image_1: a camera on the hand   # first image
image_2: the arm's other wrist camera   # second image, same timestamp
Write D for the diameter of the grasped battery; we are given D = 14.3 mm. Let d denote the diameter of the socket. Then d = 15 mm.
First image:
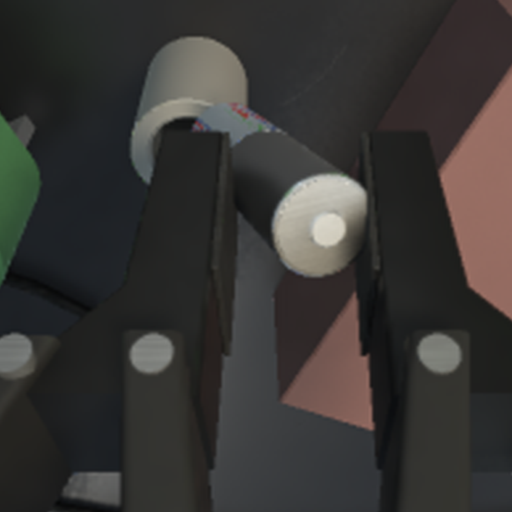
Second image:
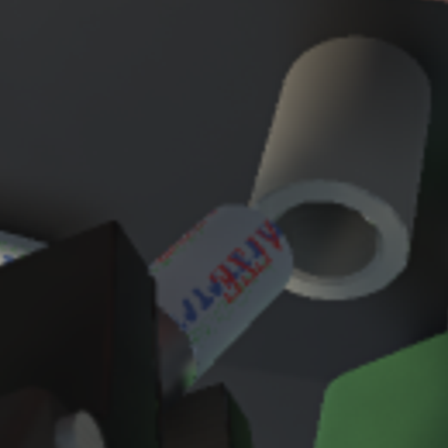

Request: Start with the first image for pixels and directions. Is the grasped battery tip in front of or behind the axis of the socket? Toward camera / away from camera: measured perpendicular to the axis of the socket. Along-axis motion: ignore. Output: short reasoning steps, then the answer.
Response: The first image: tip at (226, 139), socket at (188, 152)
The second image: tip at (247, 250), socket at (323, 245)
Let g be the gap along the axis, d the offset away from the first image's camera, and s the offset to the right in the first image
s ≈ 7.1 mm
In the first image it looks -3.3 mm out along the axis: 0.5 g + 0.87 d - 0.04 s = -3.3
In the second image it looks 2.5 mm out along the axis: 0.71 g - 0.22 d - 0.67 s = 2.5
Solving: g = 7.8 mm, d = -7.9 mm
Answer: In front
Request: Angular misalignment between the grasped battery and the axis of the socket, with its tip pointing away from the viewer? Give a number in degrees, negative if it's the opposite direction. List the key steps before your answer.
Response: Tip at (226, 139)
50 mm back along its center line: (325, 226)
If it were straight, that would be at (219, 320)
The difference has a component of 83.9 px toward the viewer
At about 6.0 px/mm, that's 83.9 / 6.0 = 14.0 mm
Its rear end leans asin(14.0 / 50) = 16° that way, so its tip points away from the viewer
Answer: 16
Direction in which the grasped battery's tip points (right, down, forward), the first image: [-0.34, -0.29, 0.90]
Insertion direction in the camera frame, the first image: [-0.06, -0.54, 0.84]
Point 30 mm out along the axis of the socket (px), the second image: (286, 414)
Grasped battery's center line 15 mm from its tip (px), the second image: (187, 307)
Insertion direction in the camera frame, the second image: [0.28, -0.78, 0.56]
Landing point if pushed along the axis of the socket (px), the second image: (258, 211)
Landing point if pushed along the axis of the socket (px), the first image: (227, 120)
